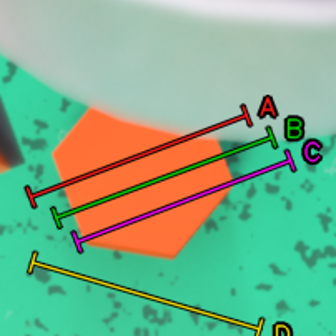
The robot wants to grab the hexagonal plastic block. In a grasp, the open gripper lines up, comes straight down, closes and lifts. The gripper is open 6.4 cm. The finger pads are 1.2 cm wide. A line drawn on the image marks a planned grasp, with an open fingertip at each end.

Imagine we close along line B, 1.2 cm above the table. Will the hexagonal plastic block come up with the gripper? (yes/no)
yes
